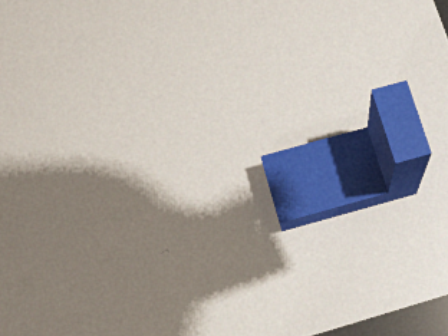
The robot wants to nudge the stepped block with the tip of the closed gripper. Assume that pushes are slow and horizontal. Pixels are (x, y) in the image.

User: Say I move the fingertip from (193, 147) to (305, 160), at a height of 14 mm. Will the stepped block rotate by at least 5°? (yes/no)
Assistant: no

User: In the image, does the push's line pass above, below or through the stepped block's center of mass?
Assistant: Through it

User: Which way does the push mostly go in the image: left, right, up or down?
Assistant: right
